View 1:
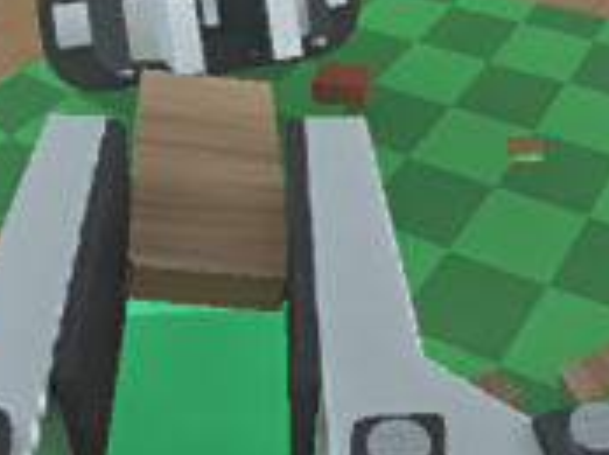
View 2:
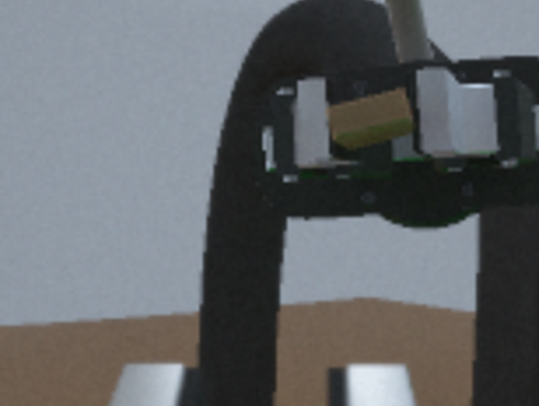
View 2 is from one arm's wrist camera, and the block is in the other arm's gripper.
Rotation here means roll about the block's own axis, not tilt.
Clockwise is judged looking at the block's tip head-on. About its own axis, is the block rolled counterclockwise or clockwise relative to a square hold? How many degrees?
Counterclockwise, 10°
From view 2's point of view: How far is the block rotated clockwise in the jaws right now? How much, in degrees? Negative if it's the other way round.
-10
